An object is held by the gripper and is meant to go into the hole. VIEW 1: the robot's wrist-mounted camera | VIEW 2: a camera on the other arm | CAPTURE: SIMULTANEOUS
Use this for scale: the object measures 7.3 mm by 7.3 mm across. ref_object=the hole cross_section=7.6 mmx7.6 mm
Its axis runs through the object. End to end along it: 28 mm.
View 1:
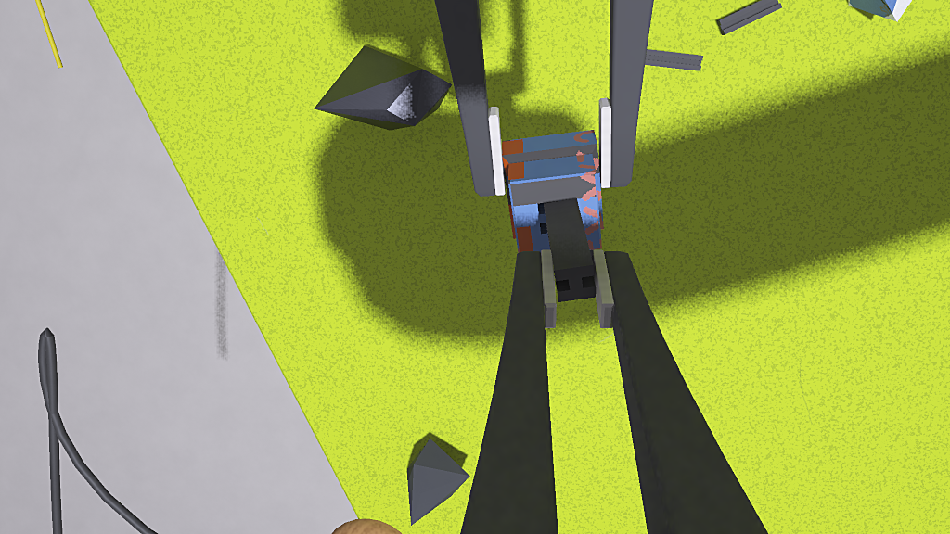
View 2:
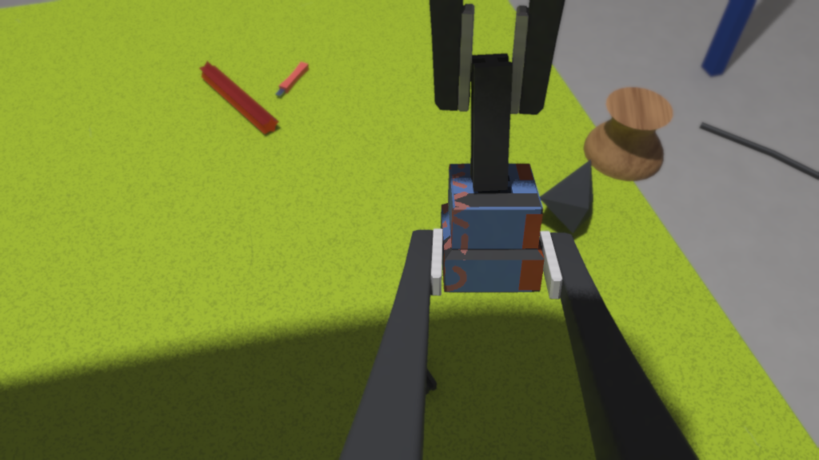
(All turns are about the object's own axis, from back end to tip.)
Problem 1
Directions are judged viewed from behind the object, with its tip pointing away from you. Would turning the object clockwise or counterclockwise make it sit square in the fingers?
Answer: clockwise
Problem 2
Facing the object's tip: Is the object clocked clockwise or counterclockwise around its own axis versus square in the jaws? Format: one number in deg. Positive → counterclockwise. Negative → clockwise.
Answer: -8
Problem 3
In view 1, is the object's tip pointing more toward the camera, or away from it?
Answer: away
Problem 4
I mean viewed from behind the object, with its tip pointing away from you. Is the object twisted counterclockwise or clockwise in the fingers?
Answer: counterclockwise
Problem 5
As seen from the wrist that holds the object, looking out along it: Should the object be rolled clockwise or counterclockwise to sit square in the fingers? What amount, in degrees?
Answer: 8° clockwise
